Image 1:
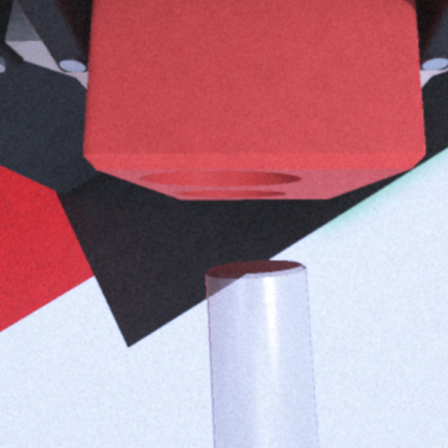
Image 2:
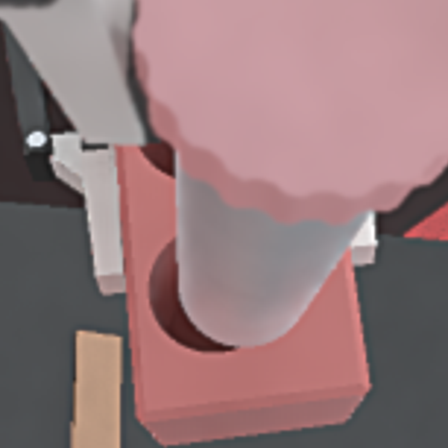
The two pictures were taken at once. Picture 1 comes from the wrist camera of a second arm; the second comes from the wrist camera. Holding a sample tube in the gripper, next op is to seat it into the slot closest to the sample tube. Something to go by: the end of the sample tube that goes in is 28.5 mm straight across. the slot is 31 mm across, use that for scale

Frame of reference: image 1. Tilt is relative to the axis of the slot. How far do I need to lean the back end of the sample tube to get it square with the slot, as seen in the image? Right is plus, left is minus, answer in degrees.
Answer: -3°

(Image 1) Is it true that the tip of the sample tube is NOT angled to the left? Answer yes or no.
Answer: no

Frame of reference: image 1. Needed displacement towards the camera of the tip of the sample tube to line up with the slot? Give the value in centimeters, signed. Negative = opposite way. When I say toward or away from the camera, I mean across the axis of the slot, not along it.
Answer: 0.39

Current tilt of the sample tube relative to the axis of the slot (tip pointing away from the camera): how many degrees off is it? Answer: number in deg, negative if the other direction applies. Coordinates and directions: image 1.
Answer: -3

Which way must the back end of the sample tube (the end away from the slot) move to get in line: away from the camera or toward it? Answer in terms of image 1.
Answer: Toward it
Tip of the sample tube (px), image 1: (256, 266)
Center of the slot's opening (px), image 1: (231, 194)
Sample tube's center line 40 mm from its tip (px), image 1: (264, 417)
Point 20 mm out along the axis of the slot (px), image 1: (231, 267)
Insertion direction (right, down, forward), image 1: [0.00, -0.98, 0.18]
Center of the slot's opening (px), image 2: (214, 287)
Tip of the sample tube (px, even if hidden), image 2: (244, 281)
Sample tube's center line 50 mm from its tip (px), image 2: (259, 230)
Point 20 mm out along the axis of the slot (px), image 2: (211, 267)
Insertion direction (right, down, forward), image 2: [-0.07, 0.31, 0.95]
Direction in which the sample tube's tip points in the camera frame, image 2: [-0.13, 0.26, 0.96]
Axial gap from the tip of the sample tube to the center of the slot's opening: 2.00 cm
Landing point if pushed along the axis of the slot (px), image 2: (245, 301)
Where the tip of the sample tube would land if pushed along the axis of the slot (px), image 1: (255, 195)

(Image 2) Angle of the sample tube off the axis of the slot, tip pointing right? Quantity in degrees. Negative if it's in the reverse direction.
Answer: -3

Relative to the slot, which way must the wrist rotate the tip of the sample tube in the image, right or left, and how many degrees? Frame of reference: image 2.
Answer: Right, 3 degrees
